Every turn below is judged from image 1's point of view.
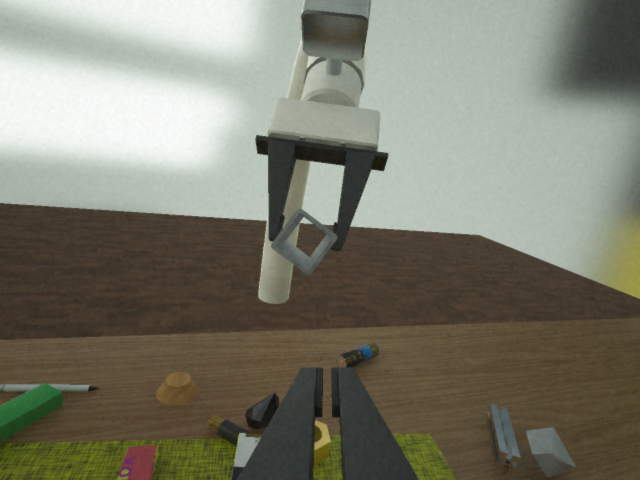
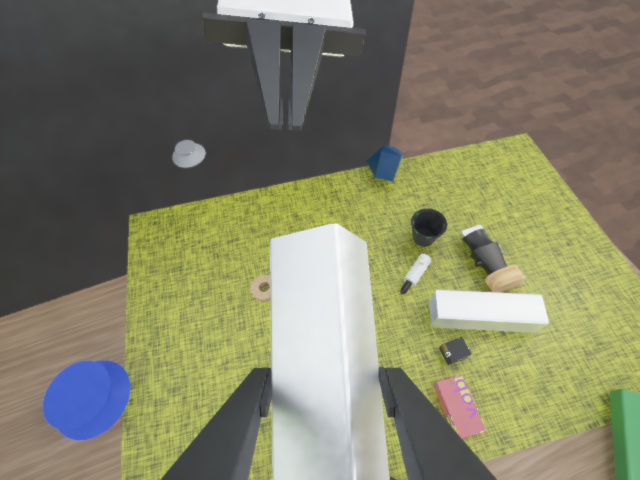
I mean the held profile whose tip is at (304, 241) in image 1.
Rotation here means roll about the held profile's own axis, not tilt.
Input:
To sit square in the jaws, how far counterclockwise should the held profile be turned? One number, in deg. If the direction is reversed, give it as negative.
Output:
29

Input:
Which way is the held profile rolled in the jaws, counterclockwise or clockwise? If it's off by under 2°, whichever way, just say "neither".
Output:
clockwise
